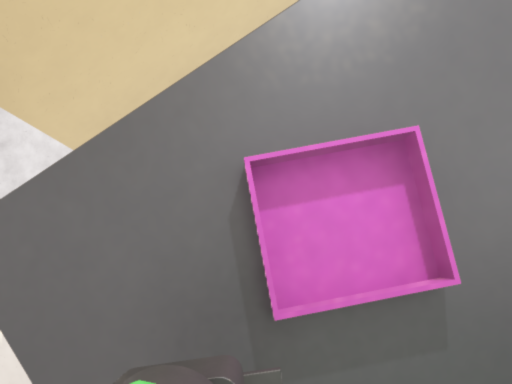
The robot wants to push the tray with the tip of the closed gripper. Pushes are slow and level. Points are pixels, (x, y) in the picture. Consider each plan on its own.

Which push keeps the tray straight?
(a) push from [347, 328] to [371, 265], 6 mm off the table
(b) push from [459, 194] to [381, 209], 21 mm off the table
(b)
